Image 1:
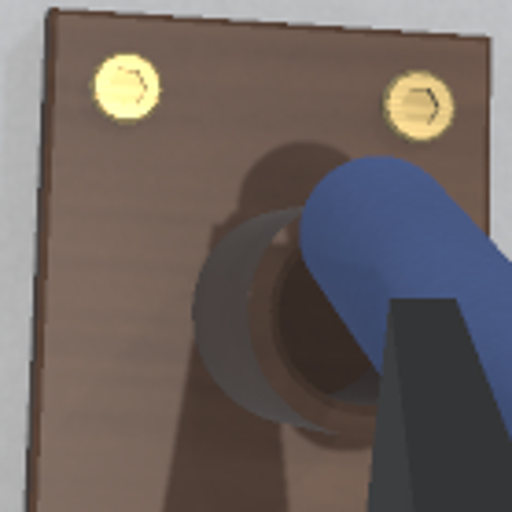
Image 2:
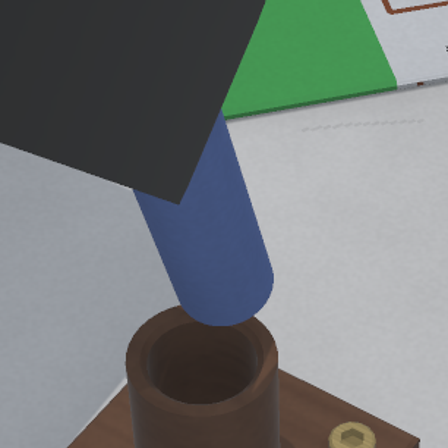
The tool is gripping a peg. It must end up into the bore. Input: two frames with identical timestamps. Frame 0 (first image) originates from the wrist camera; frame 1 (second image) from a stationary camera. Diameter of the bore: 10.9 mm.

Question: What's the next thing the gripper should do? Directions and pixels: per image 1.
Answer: Tilt the peg's rear end 16° up in the image, pivoting on its leading end. Shift the peg 5 mm down in the image. Then guide it straight in.
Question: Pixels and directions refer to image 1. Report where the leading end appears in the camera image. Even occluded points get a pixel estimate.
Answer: [373, 227]
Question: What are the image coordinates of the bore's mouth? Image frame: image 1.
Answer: [365, 317]
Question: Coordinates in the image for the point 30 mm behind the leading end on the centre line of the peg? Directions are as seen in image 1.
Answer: [491, 375]
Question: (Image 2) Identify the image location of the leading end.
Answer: [227, 288]
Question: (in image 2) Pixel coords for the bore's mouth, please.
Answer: [202, 358]
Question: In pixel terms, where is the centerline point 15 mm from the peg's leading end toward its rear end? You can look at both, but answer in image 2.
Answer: [198, 209]
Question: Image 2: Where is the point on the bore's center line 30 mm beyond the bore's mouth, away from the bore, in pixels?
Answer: [186, 129]
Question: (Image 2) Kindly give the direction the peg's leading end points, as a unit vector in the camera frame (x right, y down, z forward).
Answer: [0.07, 0.41, 0.91]
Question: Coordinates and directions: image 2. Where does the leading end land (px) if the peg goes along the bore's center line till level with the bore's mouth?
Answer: [228, 321]
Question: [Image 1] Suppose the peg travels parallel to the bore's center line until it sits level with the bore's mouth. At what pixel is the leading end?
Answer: [358, 229]
